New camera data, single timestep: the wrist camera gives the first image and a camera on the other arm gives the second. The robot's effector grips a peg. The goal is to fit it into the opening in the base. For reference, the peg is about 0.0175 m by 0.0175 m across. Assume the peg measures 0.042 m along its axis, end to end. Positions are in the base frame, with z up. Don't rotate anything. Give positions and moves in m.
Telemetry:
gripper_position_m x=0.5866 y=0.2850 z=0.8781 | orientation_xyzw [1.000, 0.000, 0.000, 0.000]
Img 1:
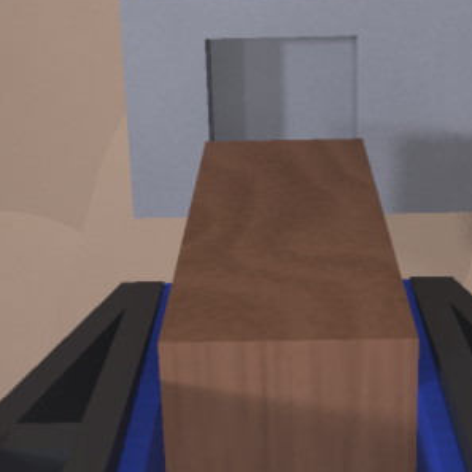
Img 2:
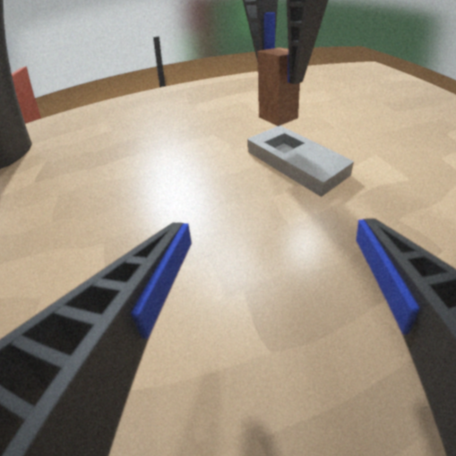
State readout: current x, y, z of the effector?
x=0.5866 y=0.2850 z=0.8781
